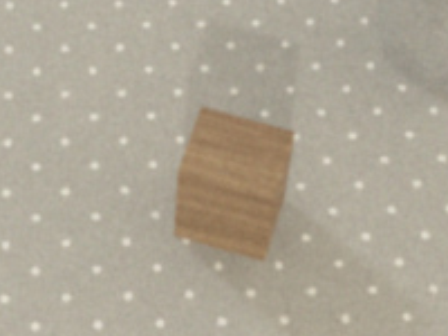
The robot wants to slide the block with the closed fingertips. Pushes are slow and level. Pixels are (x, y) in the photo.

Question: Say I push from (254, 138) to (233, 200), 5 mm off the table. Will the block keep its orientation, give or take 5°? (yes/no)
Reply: yes
